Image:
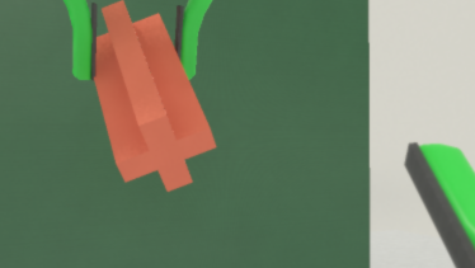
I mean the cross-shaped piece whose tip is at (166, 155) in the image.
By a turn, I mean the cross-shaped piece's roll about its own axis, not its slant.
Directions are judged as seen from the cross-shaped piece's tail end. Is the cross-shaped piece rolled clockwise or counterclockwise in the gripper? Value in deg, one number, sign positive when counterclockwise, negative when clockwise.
-26
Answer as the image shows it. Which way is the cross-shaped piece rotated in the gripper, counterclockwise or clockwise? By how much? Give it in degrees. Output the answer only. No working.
26° counterclockwise
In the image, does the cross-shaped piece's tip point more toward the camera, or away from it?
toward
